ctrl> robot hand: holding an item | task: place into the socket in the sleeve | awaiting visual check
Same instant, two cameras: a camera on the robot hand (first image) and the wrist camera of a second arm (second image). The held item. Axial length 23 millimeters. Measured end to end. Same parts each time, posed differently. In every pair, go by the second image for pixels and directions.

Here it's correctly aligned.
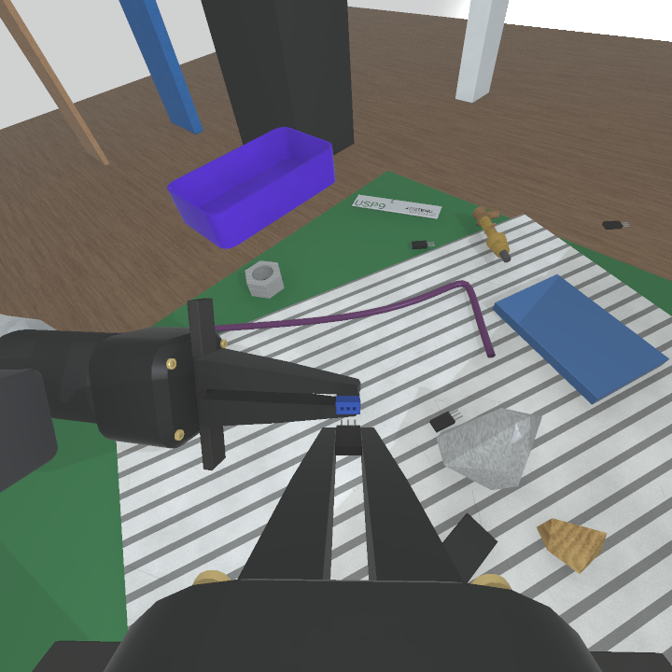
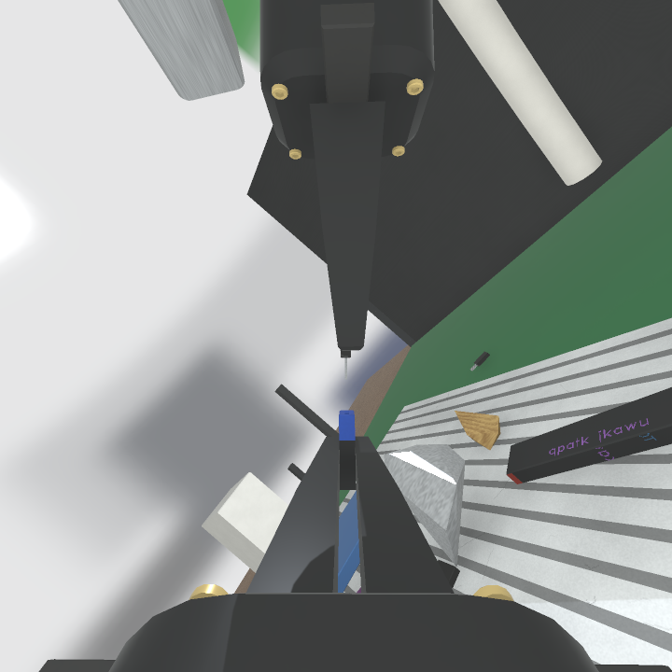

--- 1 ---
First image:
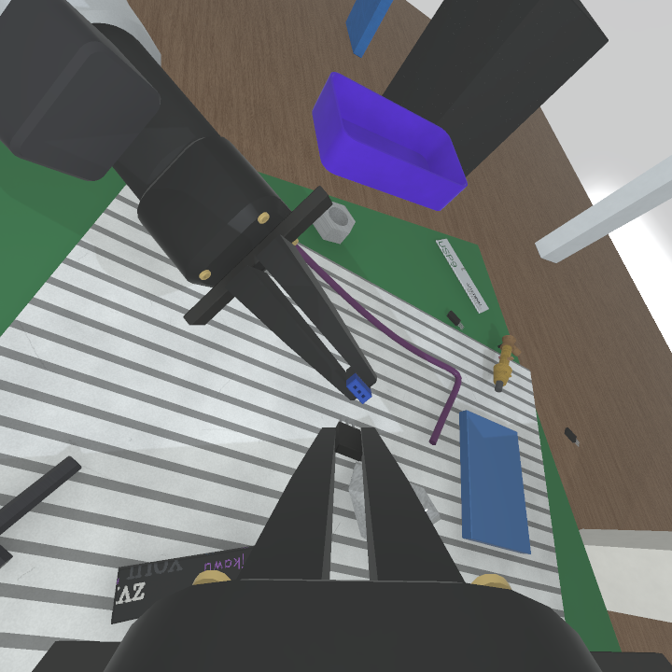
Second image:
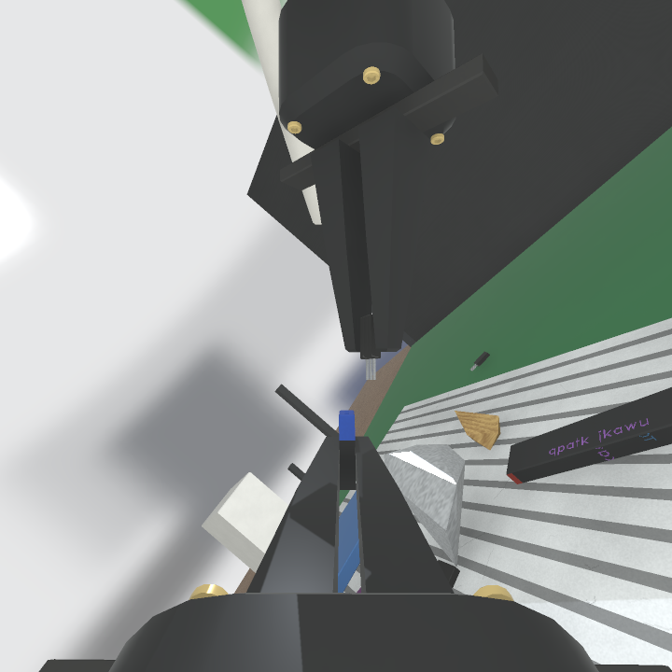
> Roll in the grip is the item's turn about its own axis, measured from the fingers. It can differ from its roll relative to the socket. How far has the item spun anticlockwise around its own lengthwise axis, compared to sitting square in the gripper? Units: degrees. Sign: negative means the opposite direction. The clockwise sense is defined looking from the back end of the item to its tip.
-25
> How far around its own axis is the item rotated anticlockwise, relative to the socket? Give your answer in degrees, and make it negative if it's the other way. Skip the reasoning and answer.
24
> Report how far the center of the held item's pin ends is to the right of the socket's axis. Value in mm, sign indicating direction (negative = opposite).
8.5
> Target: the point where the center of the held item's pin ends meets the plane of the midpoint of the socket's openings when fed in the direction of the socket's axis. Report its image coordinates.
[371, 411]
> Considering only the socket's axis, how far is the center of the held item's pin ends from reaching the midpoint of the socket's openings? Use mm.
10.9 mm

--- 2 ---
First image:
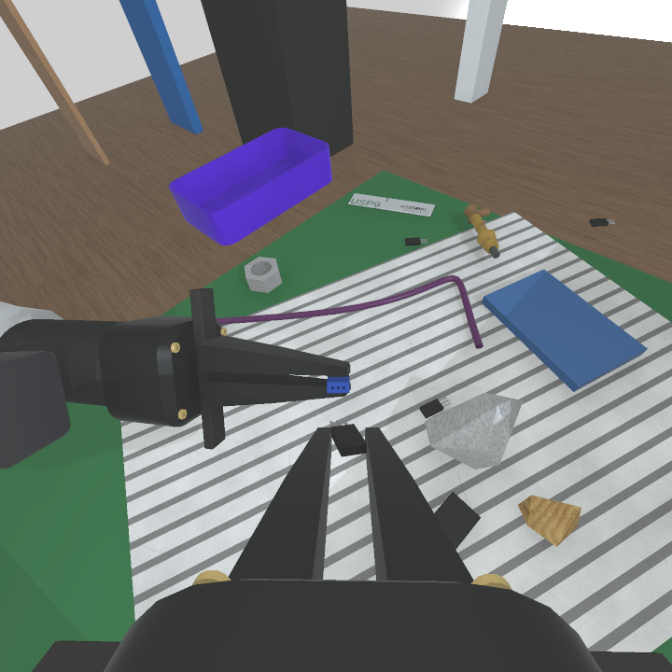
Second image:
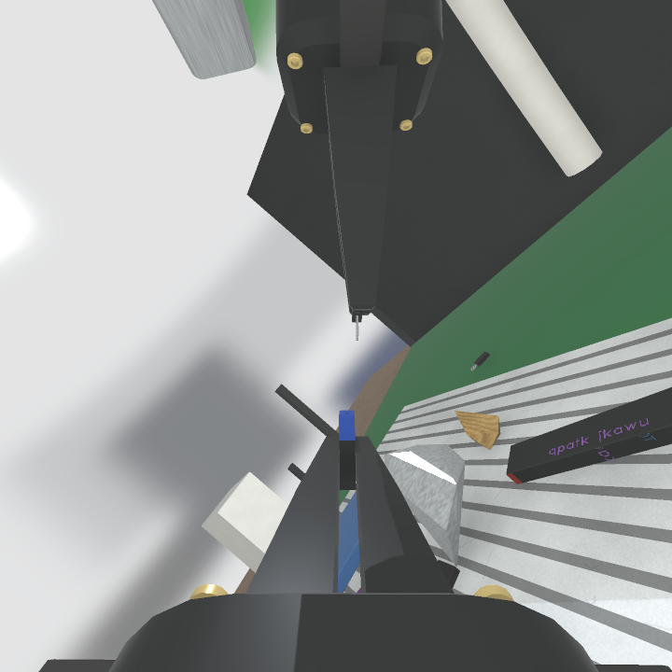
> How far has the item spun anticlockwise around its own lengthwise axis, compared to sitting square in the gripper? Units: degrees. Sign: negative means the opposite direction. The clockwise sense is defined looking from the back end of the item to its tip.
0
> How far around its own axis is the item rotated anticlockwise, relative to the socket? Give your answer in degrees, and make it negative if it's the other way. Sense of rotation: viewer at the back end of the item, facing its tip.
0
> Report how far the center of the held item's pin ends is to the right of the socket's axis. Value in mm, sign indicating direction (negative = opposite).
4.1
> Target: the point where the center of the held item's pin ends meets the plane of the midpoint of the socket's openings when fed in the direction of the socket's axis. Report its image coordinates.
[358, 412]
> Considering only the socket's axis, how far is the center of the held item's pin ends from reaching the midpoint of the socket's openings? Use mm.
25.5 mm

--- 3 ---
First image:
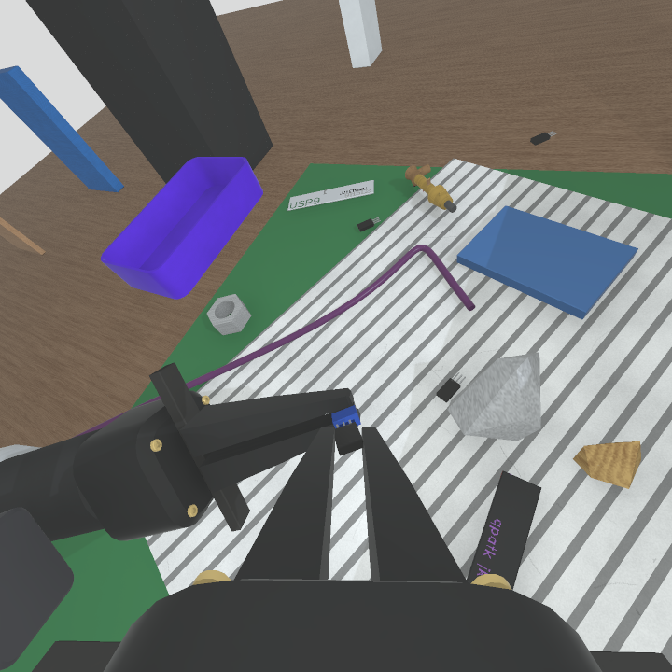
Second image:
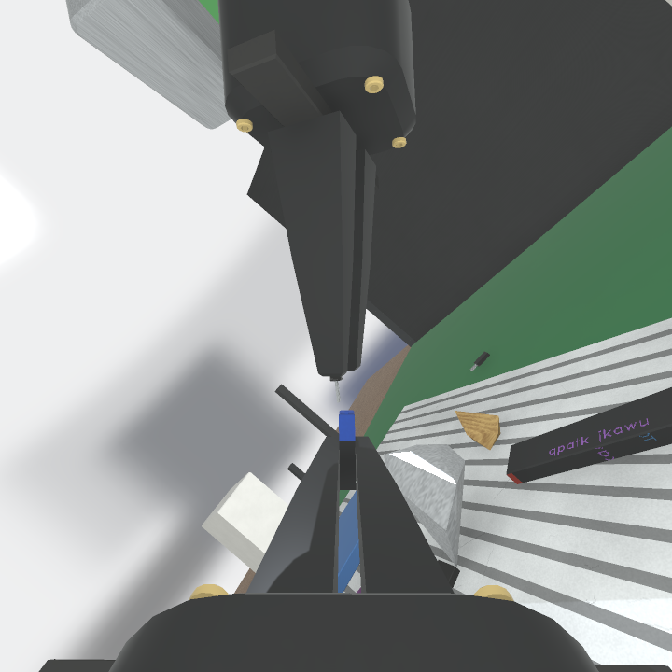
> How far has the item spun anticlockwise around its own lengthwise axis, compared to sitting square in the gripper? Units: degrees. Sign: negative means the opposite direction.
18
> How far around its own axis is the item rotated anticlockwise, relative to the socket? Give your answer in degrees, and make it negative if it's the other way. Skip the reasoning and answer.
-3
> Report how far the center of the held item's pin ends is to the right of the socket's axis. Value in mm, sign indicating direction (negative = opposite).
-2.7
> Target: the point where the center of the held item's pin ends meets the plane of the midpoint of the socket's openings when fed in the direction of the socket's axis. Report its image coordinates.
[338, 413]
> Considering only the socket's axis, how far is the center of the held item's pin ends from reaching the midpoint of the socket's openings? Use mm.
3.7 mm
